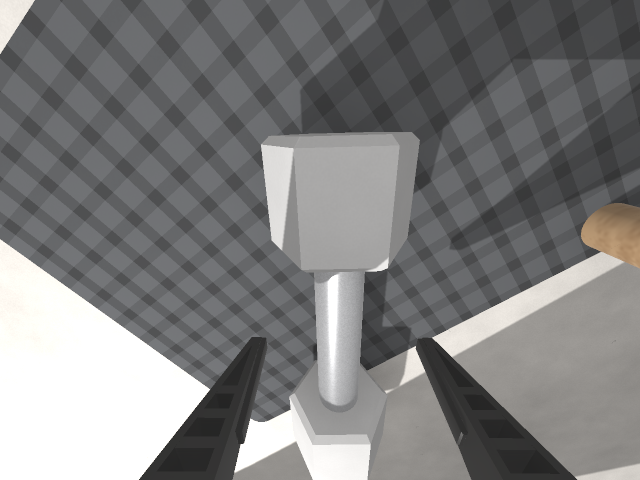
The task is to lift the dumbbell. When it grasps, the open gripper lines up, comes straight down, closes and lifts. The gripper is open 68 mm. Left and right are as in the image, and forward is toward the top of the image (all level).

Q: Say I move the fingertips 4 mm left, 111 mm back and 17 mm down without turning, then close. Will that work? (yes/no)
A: no

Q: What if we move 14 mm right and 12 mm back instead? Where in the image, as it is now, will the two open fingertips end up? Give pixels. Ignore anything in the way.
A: (298, 360) and (441, 361)

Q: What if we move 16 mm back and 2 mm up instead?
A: (268, 371) and (412, 372)
